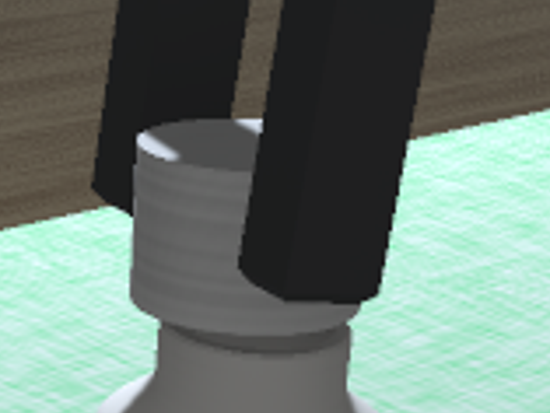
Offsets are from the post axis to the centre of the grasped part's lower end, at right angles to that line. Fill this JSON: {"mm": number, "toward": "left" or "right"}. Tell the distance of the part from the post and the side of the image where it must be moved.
{"mm": 2.1, "toward": "right"}

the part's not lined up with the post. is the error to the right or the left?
to the left

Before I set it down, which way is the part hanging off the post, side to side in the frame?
Left

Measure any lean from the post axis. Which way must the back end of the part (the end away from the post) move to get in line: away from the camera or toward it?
Toward it

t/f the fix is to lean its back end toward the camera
true
